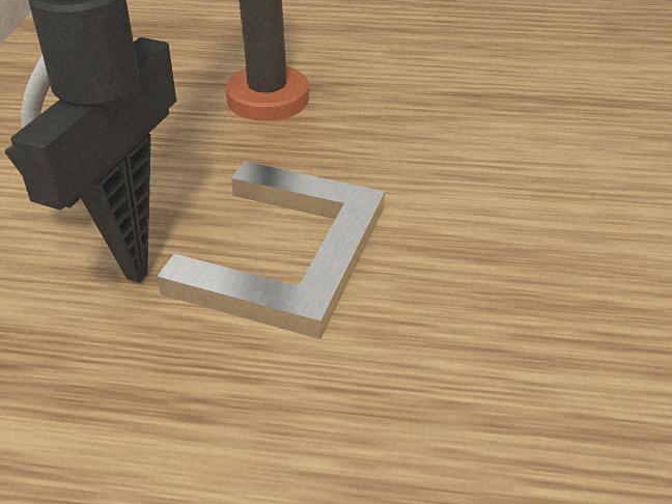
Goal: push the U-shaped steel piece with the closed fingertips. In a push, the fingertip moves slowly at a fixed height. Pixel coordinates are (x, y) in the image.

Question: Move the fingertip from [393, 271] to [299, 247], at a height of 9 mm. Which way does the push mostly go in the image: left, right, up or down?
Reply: left

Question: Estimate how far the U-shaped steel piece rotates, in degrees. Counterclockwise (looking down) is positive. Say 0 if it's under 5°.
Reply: 0
